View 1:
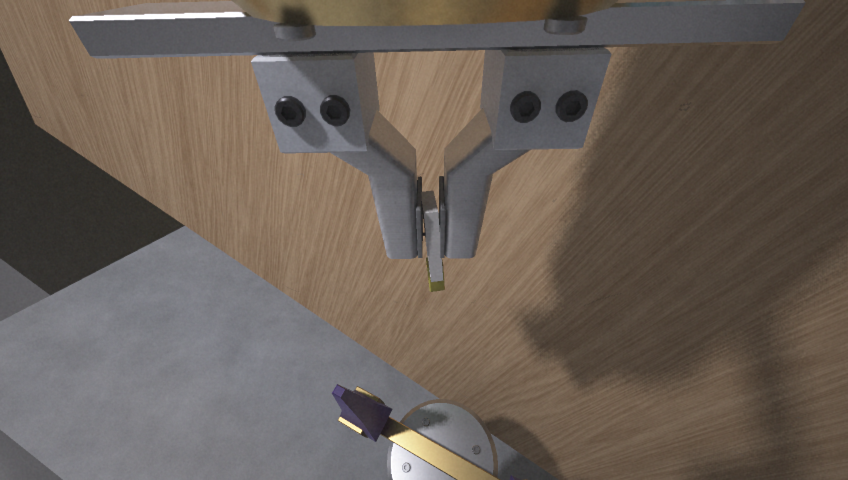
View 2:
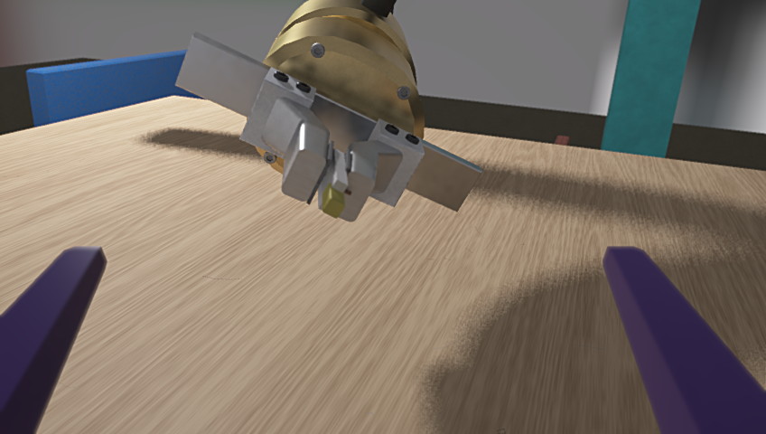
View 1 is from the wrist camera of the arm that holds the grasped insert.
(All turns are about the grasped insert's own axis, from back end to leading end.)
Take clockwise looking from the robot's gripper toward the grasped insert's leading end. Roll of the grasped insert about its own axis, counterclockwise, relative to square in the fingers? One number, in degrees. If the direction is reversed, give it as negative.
6
